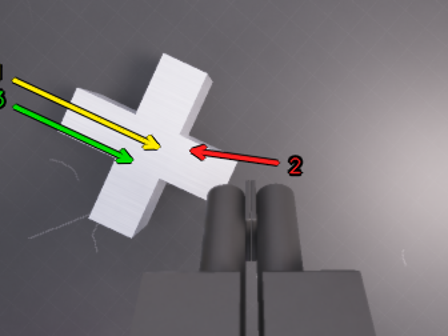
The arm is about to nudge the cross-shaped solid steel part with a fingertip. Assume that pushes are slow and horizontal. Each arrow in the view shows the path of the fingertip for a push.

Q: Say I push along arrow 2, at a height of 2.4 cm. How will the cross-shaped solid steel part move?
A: It slides along with almost no turn.
